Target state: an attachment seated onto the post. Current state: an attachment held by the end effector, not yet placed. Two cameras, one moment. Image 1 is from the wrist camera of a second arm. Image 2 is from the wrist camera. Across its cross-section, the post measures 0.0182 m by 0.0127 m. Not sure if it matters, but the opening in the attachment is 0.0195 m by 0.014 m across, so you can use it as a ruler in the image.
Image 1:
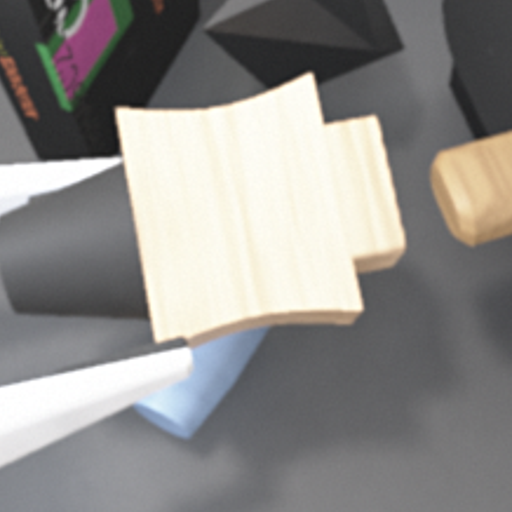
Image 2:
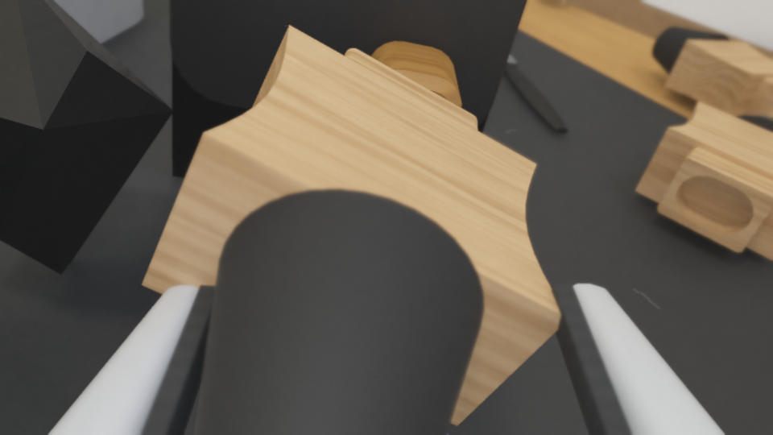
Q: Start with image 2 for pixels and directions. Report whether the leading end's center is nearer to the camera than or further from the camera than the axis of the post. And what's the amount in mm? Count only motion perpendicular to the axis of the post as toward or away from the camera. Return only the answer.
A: 1.6 mm nearer
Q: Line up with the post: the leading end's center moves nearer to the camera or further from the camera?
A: further
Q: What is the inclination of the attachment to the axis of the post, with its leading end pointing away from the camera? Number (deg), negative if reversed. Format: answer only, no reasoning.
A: 2
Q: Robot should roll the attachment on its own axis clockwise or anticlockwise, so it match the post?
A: anticlockwise
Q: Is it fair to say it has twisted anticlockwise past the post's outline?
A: No
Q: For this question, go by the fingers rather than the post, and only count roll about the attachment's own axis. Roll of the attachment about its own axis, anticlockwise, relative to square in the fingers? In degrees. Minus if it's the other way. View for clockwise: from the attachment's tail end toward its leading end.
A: -29
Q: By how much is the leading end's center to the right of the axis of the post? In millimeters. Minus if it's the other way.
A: -4.3
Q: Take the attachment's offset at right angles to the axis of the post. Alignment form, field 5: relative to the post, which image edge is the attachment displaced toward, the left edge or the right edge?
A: Left edge
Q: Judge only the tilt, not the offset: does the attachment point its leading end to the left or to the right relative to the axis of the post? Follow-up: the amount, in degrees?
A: 5 deg right
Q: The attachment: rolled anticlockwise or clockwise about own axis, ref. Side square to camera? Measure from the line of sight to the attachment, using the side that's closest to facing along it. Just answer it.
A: clockwise
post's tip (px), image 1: (445, 201)
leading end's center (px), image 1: (384, 193)
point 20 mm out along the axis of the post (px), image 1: (338, 231)
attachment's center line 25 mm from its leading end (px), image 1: (247, 219)
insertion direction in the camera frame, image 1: [0.96, -0.27, 0.10]
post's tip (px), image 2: (413, 109)
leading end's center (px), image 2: (389, 127)
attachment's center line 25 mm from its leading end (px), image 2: (370, 208)
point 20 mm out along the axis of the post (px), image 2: (416, 165)
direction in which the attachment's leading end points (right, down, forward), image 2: [0.10, -0.56, 0.82]
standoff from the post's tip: 9.8 mm
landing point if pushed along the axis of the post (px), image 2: (389, 102)
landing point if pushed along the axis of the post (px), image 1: (436, 179)
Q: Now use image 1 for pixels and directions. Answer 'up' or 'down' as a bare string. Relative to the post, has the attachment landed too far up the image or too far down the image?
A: up
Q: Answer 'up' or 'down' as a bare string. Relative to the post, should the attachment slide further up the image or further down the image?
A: down
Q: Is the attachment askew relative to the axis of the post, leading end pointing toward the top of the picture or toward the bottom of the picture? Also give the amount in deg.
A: 5 deg down
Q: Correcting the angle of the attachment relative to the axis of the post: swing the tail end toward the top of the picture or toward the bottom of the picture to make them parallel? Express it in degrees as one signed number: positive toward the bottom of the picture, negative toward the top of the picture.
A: 5
